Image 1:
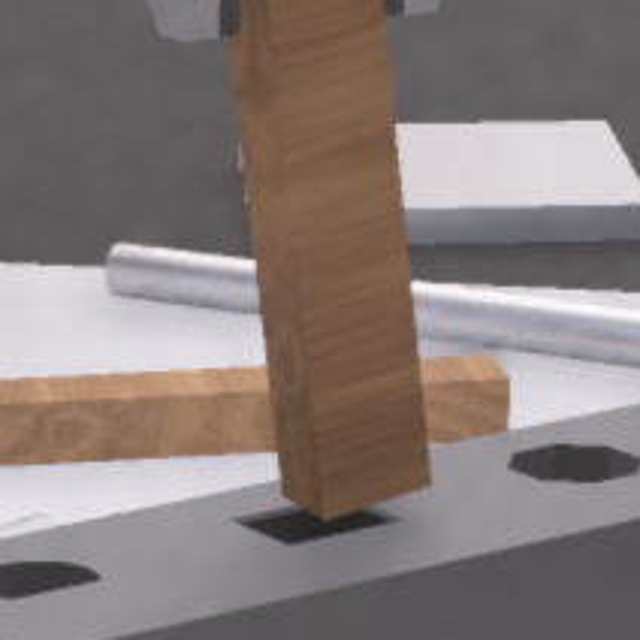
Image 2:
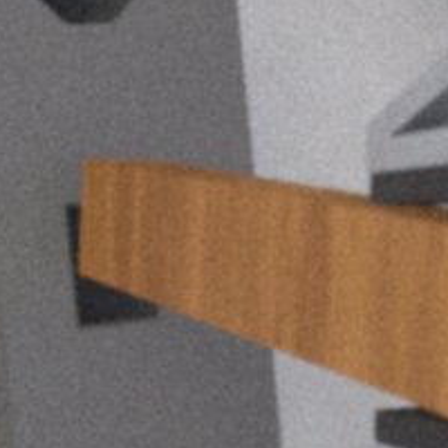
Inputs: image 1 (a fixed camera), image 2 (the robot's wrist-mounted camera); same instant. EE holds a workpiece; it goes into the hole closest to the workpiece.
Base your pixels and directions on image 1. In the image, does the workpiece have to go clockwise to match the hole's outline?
No.
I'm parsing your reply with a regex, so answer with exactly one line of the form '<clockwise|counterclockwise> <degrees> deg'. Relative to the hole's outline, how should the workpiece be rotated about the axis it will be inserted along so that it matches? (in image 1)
counterclockwise 5.5 deg
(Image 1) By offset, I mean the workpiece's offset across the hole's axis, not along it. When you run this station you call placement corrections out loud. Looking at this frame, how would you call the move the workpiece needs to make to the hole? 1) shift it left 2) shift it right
1
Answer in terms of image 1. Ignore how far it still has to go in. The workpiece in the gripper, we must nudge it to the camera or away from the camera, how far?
To the camera, 2.8 mm.
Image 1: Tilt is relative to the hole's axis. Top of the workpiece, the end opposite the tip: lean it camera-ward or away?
Away
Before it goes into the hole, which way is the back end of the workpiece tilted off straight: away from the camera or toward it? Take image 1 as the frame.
The back end is tilted 5.1° toward the camera.
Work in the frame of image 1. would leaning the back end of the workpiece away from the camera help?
yes
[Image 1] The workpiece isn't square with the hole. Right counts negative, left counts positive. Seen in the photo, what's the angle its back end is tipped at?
6.0°
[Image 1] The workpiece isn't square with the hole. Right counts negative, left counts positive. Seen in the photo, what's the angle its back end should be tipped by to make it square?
-6.0°
